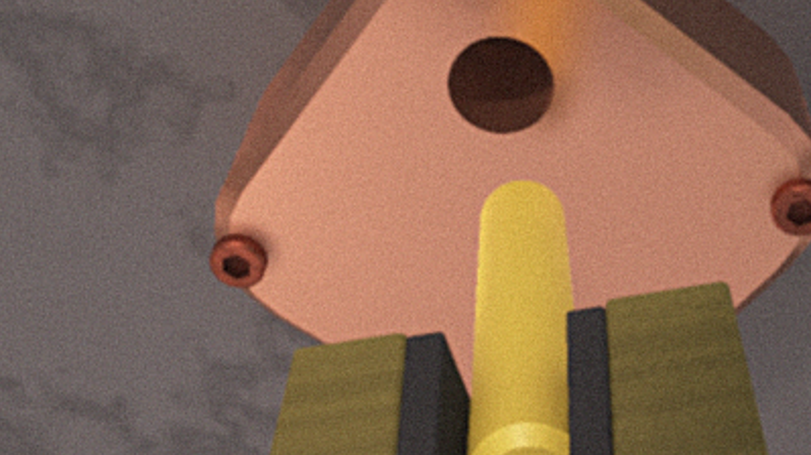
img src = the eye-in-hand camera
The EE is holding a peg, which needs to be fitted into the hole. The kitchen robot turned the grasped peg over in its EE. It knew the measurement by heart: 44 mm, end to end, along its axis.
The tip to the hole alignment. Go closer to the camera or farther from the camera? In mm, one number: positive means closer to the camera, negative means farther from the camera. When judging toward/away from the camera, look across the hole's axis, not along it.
6.9
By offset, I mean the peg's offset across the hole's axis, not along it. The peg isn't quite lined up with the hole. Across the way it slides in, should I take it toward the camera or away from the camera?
toward
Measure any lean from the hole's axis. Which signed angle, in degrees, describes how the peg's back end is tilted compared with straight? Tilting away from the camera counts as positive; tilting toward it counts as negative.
-11°
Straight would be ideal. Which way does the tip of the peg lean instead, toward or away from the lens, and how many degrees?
Away from the lens, 11°
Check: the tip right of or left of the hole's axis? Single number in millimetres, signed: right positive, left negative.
3.1
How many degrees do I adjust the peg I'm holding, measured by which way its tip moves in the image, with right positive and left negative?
2°
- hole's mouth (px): (500, 86)
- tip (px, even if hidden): (522, 216)
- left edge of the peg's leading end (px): (492, 213)
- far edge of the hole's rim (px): (496, 133)
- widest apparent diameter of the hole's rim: 107 px
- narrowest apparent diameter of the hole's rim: 97 px
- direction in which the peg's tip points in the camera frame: [-0.01, -0.45, 0.89]
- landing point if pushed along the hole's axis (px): (527, 156)
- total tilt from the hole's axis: 12°
